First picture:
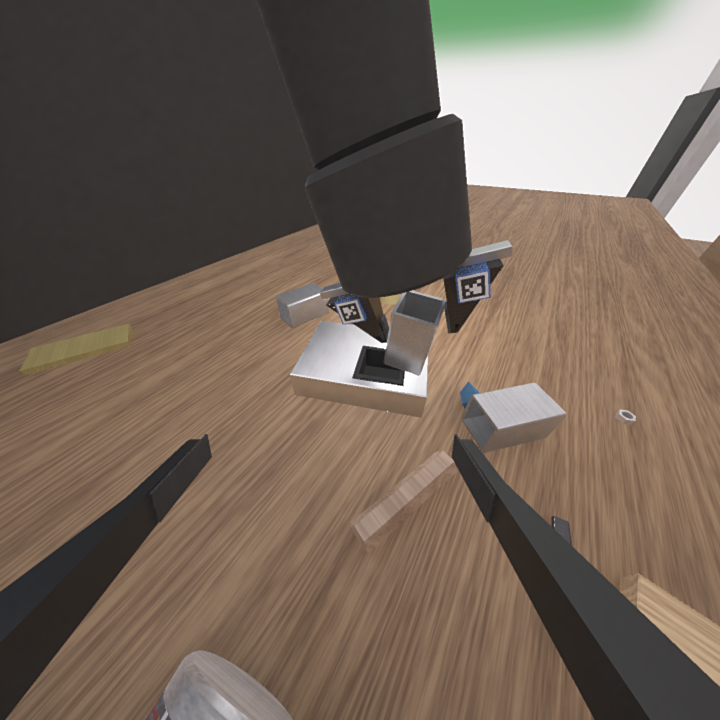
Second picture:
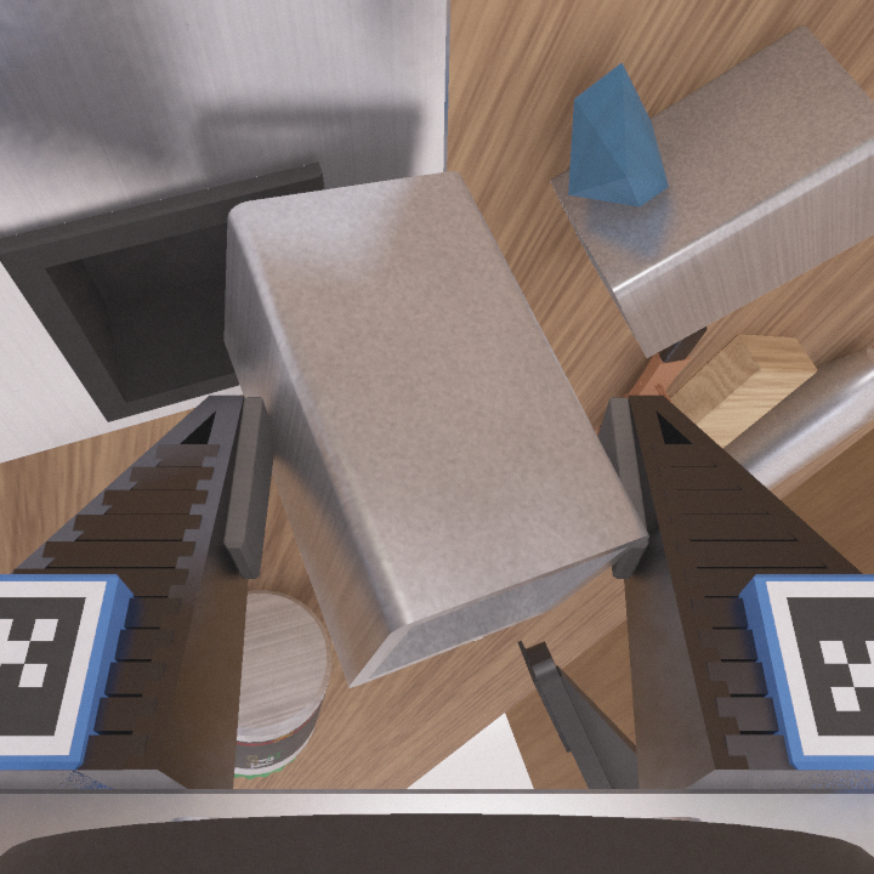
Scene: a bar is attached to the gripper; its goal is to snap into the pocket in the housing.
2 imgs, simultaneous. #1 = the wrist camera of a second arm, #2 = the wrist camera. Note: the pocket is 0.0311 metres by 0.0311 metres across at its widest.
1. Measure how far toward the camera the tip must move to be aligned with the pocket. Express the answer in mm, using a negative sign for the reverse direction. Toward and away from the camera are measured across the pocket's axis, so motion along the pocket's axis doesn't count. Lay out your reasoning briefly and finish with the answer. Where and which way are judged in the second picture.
The second picture: tip at (336,264), pocket at (202,313)
The first picture: tip at (406,356), pocket at (381,363)
Let g be the gap along the axis, d the offset away from the second picture's camera, and s the offset to the right in the second picture
s ≈ 19.2 mm
In the second picture it looks -2.4 mm out along the axis: 0.77 g + 0.64 d - 0.07 s = -2.4
In the first picture it looks 7.1 mm out along the axis: 0.73 g - 0.68 d - 0.04 s = 7.1
Solving: g = 4.4 mm, d = -6.9 mm
So: -6.9
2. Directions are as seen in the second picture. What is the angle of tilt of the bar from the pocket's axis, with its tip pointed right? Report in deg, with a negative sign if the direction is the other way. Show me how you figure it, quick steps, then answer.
Tip at (336,264)
50 mm back along its center line: (488,614)
If it were straight, that would be at (468,610)
The difference has a component of 23.7 px right
At about 9.09 px/mm, that's 23.7 / 9.09 = 2.6 mm
Its rear end leans asin(2.6 / 50) = 3° that way, so its tip points left
So: -3
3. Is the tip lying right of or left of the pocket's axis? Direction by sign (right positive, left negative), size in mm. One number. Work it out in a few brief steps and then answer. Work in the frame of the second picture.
Tip at (336,264), pocket at (202,313)
Gap along the axis ≈ 4.2 mm
Pushed straight in, it lands at (328,242)
Its miss has a component of 141.3 px right
Scale that way ≈ 7.34 px/mm
Offset = 141.3 / 7.34 = 19.3 mm
So: 19.3
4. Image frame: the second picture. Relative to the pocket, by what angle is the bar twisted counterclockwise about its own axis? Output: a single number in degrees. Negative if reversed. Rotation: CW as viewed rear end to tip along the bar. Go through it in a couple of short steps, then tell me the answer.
Across its tip, its midline runs from (225,285) to (437,246)
Matched to the pocket, that would run from (227,299) to (440,232)
So it's rolled about 12° clockwise
So: -12
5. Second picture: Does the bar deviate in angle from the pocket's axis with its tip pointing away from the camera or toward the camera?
Toward
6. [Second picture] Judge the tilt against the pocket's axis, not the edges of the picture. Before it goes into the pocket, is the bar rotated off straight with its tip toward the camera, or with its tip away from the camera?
It's rotated with its tip toward the camera.
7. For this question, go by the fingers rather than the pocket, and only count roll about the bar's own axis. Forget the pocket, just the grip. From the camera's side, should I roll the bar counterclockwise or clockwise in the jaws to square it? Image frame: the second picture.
counterclockwise
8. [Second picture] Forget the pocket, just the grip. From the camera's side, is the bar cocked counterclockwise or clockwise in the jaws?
clockwise
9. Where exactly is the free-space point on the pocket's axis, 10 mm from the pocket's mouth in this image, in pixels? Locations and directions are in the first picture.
(382,353)
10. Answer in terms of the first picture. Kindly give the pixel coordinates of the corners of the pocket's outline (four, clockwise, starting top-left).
(366,348), (402,353), (398,380), (358,373)
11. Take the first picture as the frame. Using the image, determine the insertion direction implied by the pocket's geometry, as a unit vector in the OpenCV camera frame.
[0.01, 0.74, 0.67]
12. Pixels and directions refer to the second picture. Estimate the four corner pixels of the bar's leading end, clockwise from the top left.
(228,204), (465,168), (414,308), (223,349)
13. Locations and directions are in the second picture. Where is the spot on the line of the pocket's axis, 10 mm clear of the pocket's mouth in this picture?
(218,369)
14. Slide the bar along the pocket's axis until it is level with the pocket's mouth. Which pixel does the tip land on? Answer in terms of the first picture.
(406,360)
